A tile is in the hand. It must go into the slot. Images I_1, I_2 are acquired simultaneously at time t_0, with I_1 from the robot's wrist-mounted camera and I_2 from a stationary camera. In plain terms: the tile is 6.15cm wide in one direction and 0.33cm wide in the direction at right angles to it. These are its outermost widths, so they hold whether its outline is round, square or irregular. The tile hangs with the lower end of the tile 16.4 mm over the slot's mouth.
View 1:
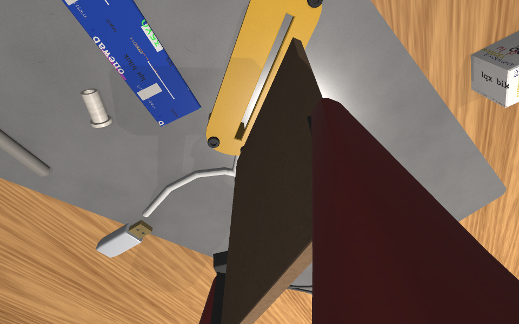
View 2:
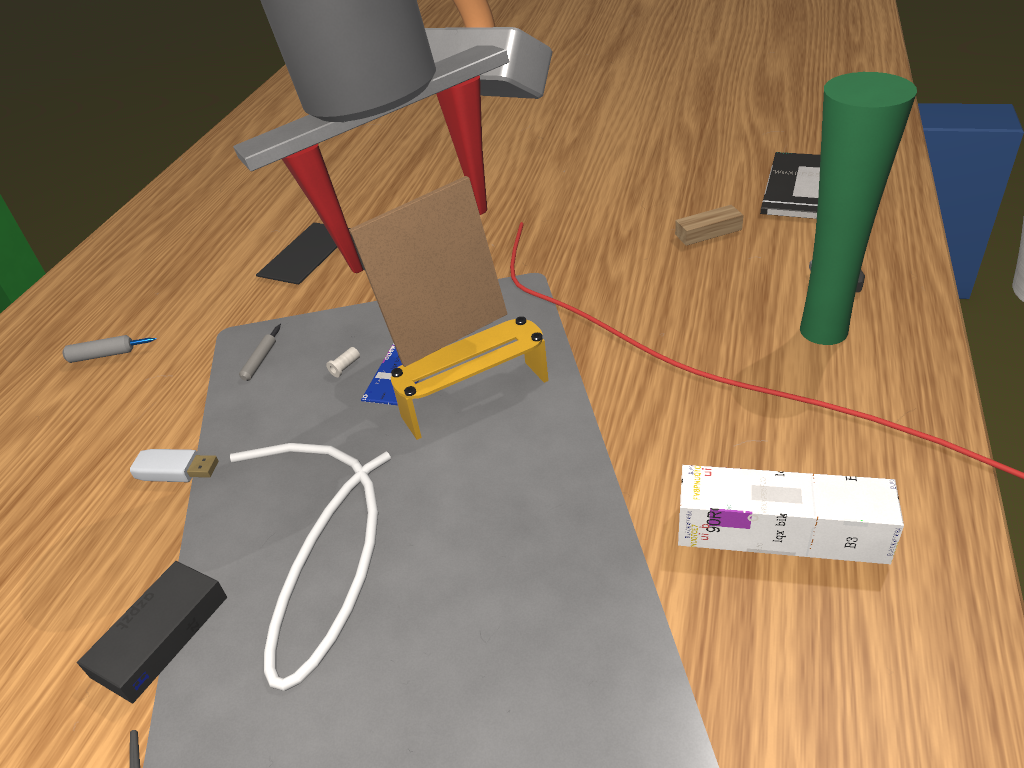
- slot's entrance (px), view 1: (260, 84)
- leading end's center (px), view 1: (264, 109)
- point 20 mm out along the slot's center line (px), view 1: (267, 104)
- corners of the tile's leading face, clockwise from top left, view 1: (292, 36), (301, 40), (243, 163), (236, 161)
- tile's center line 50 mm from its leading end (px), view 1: (266, 196)
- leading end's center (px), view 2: (455, 339)
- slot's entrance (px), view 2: (466, 359)
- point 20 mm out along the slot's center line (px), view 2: (461, 329)
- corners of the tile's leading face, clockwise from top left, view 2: (402, 364), (504, 312), (507, 314), (404, 367)
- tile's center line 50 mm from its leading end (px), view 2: (427, 256)
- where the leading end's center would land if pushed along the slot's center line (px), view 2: (460, 363)
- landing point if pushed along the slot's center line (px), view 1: (258, 93)
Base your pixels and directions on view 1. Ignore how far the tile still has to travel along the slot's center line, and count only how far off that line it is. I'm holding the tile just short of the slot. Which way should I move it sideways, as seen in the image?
Right.
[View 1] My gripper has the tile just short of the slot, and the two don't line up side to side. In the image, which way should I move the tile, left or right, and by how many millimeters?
Right, 2.1 mm
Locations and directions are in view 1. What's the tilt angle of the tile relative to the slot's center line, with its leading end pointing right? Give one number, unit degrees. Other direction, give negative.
8
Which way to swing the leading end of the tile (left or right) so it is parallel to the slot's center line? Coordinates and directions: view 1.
left
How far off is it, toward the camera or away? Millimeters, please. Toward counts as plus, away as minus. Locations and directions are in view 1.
-3.9 mm
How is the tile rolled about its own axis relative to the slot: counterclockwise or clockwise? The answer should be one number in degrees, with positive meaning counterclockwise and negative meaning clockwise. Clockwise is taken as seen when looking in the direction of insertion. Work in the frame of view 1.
1
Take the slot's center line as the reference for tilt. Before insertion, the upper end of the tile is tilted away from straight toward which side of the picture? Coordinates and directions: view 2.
Left
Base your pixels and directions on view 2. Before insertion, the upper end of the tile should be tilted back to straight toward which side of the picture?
Right
